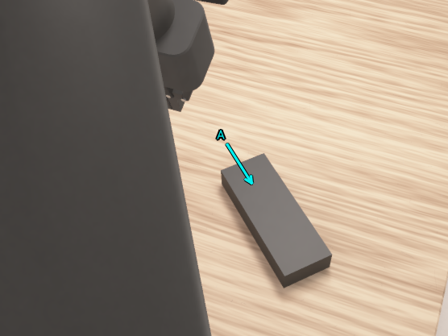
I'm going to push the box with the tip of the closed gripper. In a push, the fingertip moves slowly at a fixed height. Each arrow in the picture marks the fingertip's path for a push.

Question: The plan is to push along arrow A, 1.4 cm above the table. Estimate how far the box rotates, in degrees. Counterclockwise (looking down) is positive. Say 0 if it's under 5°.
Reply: 0
